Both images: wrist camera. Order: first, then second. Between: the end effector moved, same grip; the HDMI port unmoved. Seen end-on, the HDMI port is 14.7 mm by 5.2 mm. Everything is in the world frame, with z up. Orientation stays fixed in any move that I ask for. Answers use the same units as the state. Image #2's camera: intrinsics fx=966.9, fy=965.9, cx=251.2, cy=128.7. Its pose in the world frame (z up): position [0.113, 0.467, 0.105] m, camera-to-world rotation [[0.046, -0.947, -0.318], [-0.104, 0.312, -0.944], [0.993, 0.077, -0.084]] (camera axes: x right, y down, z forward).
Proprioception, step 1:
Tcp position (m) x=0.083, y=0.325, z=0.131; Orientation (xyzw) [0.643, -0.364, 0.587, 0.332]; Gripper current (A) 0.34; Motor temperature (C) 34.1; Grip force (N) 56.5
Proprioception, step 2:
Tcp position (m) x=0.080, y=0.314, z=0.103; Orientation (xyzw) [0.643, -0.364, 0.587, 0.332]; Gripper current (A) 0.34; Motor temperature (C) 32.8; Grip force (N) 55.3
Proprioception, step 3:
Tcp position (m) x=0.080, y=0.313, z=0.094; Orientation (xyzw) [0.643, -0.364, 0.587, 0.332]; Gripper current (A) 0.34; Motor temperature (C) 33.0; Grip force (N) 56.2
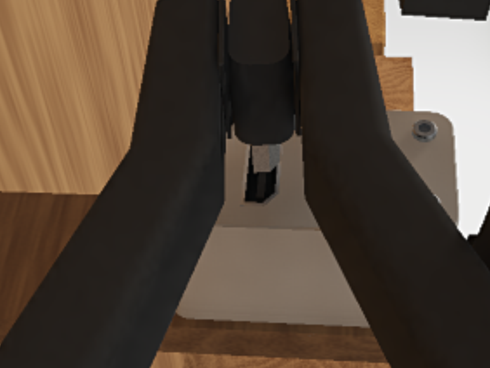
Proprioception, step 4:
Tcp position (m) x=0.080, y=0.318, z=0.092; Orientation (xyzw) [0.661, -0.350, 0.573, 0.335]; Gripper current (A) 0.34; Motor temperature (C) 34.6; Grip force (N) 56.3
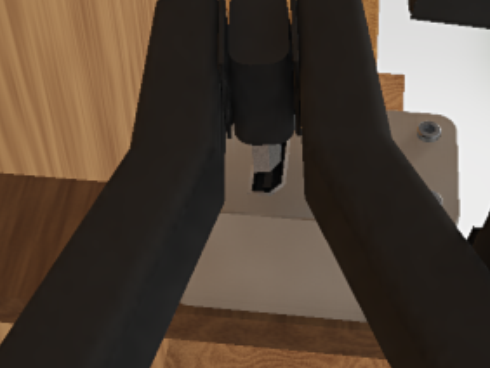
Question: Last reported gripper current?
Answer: 0.34 A

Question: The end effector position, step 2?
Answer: x=0.080, y=0.314, z=0.103

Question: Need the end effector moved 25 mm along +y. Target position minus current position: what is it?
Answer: x=0.000, y=0.025, z=0.000
